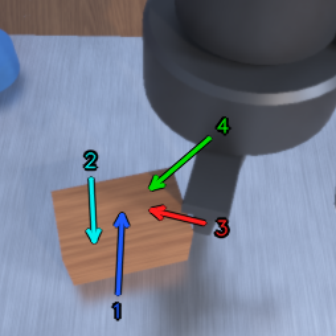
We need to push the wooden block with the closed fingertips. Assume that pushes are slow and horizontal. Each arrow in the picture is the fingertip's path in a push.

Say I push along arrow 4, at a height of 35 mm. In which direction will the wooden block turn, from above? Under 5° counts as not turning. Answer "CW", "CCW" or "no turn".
no turn
